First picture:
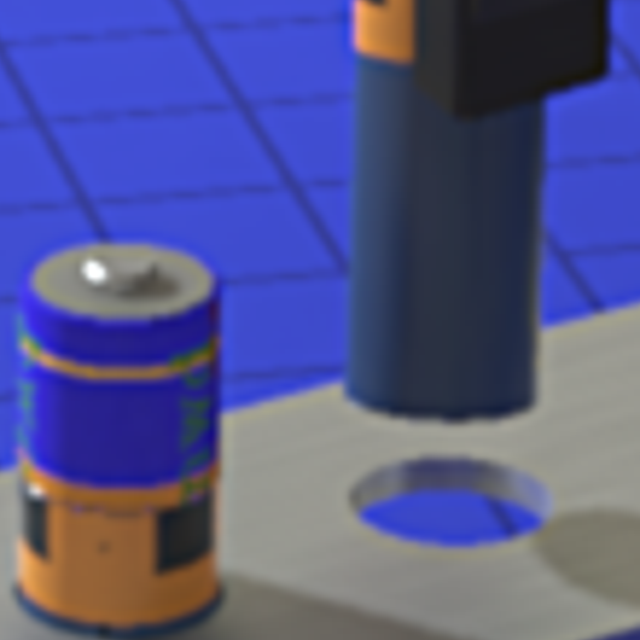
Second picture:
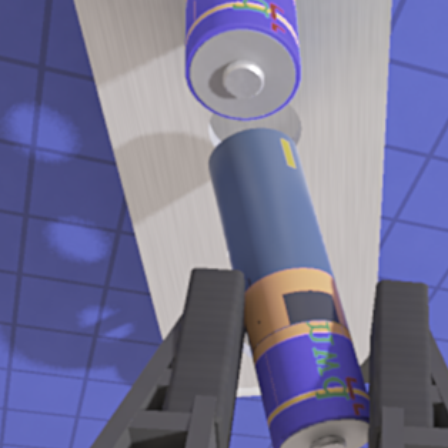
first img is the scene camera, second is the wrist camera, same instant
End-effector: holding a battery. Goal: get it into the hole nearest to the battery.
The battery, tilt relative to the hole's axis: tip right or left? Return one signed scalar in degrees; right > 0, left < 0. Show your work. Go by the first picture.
Tip at [440, 402]
20 mm back along its center line: [449, 135]
If it were straight, that would be at [446, 151]
The difference has a component of 2.5 px right
At about 13.73 px/mm, that's 2.5 / 13.73 = 0.2 mm
Its back end leans asin(0.2 / 20) = 1° that way, so its tip points left
Answer: -1

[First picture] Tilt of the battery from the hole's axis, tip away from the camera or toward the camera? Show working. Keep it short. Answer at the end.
If it were straight, the battery would be seen about 65° from end-on
It's seen about 77° from end-on
Its back end leans 77 - 65 = 12° away from the camera, so its tip points toward the camera
Answer: toward

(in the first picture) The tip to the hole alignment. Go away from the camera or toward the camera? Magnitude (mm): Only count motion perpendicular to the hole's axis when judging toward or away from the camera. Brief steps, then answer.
The first picture: tip at [440, 402], hole at [451, 500]
The second picture: tip at [252, 158], hole at [255, 130]
Let g be the gap along the axis, d the offset away from the first picture's camera, and s the offset to the right in the first picture
s ≈ -0.9 mm
In the first picture it looks 7.1 mm out along the axis: 0.9 g + 0.43 d = 7.1
In the second picture it looks -0.6 mm across the axis (right is positive): 0.84 d - 0.55 s = -0.6
Solving: g = 8.5 mm, d = -1.3 mm
Answer: away, 1.3 mm
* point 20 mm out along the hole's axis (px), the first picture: [457, 252]
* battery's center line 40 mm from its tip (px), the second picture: [309, 378]
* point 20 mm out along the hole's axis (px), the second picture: [259, 218]
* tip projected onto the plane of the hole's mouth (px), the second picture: [251, 122]
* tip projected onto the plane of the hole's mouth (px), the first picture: [438, 508]

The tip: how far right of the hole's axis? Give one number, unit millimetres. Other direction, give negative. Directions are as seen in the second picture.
-0.6

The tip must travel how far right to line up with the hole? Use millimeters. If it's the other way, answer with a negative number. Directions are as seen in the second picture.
0.6
